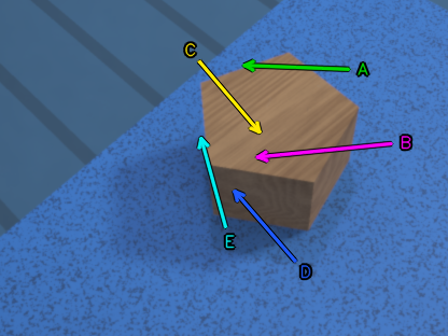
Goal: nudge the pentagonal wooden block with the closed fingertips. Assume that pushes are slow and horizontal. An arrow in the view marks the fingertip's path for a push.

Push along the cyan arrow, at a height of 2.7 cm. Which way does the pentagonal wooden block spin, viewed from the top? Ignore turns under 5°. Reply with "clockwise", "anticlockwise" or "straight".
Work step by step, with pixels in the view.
The push goes from (225, 226) to (201, 138).
In the view, it goes mostly up.
The center of mass is at (273, 143). Projected to the push's height, it's at (273, 134).
The push's line passes left of the center of mass.
Pushing up, left of the center of mass, turns it clockwise.
Answer: clockwise
